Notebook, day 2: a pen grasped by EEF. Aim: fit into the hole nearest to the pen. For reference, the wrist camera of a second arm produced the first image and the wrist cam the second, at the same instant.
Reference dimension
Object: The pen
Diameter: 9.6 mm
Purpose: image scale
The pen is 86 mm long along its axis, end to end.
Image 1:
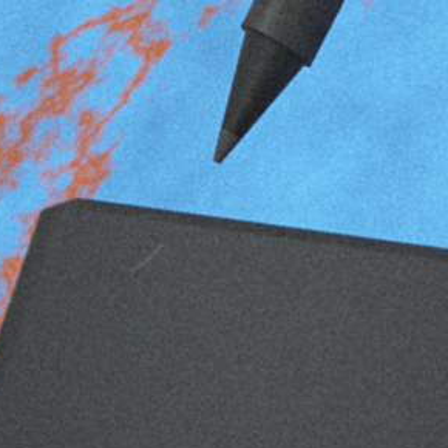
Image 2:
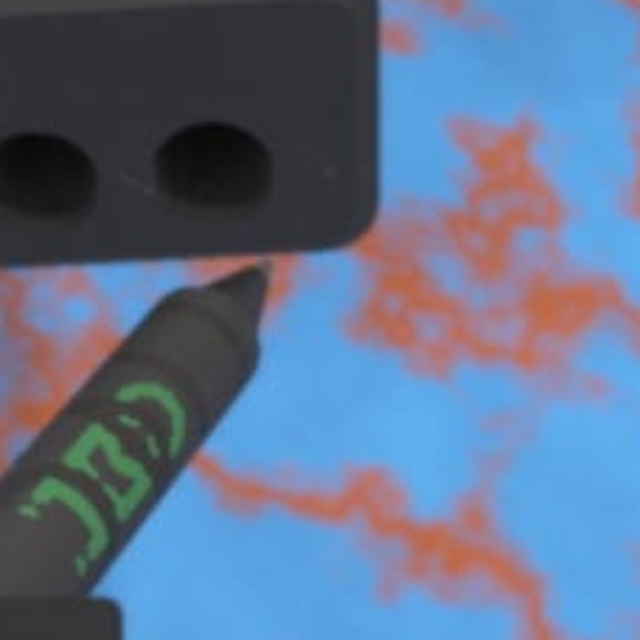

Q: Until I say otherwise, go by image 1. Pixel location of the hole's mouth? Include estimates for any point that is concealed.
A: (224, 274)
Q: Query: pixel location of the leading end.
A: (216, 162)
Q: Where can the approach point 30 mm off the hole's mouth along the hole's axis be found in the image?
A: (285, 61)
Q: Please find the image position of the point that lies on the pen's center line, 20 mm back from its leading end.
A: (290, 18)
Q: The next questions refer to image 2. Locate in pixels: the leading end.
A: (267, 264)
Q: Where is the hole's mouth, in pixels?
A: (212, 175)
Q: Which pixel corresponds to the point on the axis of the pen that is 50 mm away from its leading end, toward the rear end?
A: (25, 559)
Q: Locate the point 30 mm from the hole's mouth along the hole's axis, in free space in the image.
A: (214, 399)
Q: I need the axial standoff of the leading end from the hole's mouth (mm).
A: 14.2 mm
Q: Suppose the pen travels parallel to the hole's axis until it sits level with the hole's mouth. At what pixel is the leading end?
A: (264, 164)
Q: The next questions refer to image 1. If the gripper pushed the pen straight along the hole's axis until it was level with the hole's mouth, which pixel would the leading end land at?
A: (185, 266)
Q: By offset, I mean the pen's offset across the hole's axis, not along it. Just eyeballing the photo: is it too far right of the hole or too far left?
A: It's too far left.
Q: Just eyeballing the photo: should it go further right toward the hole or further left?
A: It should go further right.
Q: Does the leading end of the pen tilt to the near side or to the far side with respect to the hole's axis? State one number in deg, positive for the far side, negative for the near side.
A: 22
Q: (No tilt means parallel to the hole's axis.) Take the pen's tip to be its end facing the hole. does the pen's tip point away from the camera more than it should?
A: yes
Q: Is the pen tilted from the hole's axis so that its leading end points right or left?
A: Left
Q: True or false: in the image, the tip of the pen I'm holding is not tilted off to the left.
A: False
